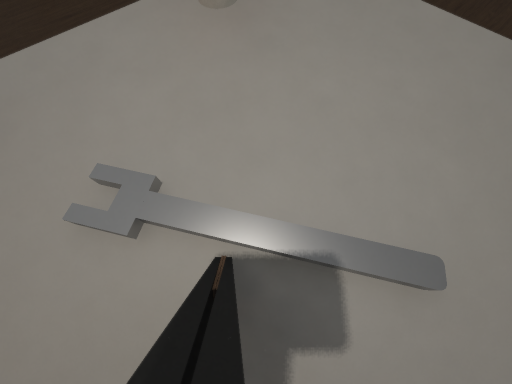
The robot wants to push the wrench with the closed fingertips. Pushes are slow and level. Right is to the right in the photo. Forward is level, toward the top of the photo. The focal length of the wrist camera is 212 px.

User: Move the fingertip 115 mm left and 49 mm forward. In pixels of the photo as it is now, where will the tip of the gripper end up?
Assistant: [68, 192]

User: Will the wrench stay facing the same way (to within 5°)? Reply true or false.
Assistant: false

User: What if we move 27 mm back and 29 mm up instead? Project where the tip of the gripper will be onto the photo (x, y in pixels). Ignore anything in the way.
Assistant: [212, 322]
